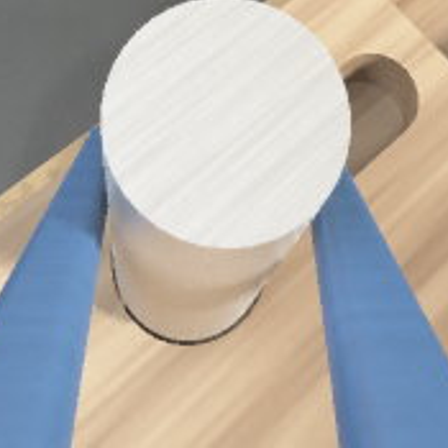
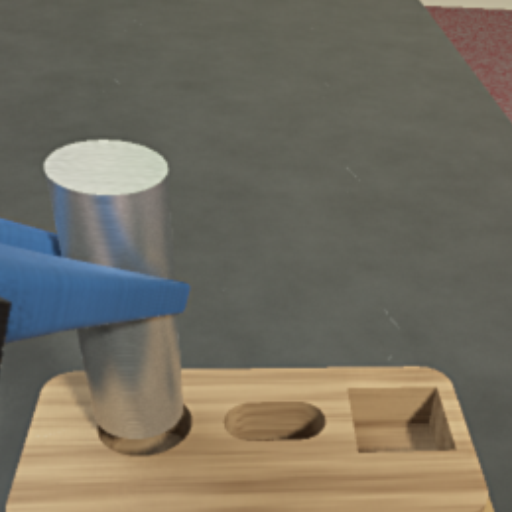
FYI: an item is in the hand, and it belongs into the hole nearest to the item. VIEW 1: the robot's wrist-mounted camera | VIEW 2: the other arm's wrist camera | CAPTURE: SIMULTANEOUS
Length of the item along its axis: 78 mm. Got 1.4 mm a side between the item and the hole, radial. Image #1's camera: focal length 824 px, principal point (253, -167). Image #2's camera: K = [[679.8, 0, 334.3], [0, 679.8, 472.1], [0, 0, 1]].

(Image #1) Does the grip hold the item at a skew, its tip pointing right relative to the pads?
No
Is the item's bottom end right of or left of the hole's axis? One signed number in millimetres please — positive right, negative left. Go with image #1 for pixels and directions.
0
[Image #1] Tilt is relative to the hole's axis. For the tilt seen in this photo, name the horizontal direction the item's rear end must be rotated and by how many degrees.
Left, 4°
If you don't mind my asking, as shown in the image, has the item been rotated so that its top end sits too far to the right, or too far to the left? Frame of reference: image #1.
Its top end sits 4° too far to the right.
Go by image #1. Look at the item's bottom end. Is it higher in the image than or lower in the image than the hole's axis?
Lower
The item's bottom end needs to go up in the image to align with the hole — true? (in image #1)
Yes
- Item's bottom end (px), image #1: (190, 253)
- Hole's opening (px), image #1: (190, 253)
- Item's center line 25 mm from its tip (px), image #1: (198, 221)
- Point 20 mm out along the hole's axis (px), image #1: (189, 230)
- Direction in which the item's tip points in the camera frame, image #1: [-0.11, 0.61, 0.79]
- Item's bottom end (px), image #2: (138, 407)
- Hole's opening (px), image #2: (145, 423)
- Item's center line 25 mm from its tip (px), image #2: (130, 345)
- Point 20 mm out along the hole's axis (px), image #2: (136, 375)
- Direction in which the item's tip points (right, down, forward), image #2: [-0.12, 0.66, 0.74]
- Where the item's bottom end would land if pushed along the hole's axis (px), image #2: (142, 425)
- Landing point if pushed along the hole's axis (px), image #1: (190, 261)
